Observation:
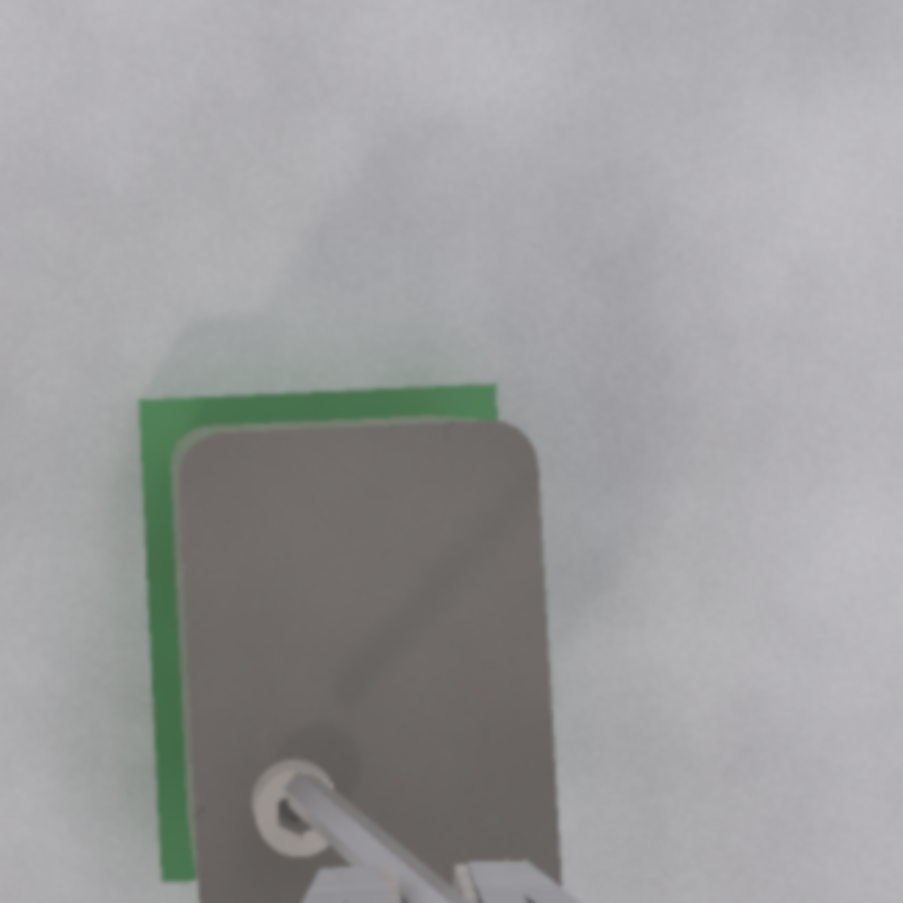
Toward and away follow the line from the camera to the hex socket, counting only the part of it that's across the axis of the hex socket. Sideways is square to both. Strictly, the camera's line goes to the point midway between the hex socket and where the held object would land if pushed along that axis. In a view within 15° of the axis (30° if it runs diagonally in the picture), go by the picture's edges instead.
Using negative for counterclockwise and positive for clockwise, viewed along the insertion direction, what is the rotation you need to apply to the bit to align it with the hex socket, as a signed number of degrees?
+16.3°
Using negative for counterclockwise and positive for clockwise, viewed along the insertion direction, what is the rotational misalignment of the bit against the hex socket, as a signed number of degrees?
-16.3°
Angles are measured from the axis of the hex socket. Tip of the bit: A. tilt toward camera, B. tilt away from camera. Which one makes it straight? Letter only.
B
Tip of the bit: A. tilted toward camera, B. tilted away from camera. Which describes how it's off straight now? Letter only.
A
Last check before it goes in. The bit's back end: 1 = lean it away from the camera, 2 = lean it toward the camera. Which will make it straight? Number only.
2
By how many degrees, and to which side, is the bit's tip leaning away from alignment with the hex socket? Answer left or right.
10.4 degrees, left
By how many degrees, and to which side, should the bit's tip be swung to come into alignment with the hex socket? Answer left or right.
10.4 degrees, right
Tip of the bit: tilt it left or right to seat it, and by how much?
Right by 10.4°
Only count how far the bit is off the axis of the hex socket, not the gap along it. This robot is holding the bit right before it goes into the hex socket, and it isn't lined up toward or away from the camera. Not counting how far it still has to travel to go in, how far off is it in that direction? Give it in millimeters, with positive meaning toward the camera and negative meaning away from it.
+3.4 mm
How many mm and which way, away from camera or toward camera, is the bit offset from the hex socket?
3.4 mm toward the camera.
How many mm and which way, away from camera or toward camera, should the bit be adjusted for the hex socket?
3.4 mm away from the camera.
